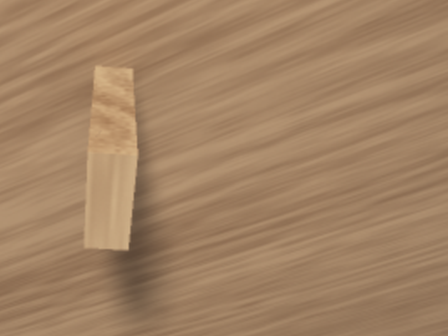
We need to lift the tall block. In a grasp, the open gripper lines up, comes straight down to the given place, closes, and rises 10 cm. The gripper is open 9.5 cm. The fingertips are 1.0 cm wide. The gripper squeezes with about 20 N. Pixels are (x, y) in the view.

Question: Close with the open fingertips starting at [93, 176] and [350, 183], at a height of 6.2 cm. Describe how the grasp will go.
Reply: A finger hits the tall block on the way in.
